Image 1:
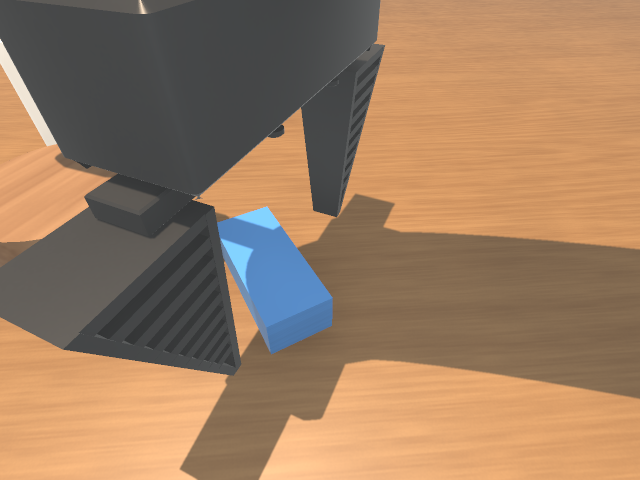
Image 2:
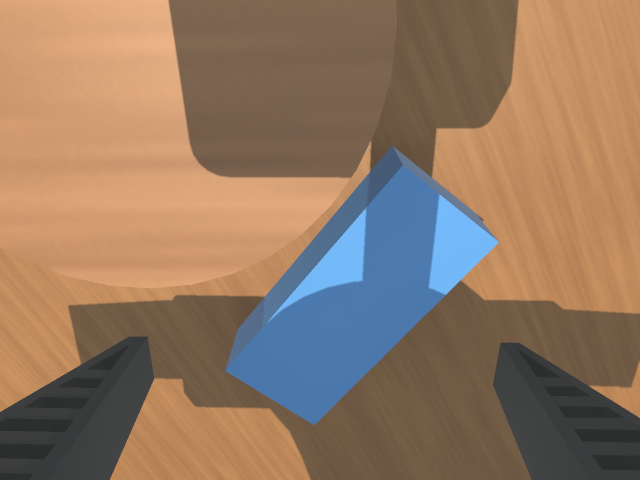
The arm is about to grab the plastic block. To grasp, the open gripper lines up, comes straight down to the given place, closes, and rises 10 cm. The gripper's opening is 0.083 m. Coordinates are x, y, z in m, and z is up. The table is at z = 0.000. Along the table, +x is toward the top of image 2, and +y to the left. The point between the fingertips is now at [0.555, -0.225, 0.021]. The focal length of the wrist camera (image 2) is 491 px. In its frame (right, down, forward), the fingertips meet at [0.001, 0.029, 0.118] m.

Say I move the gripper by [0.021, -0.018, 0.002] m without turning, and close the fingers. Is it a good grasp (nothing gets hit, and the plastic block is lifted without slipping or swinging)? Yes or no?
No
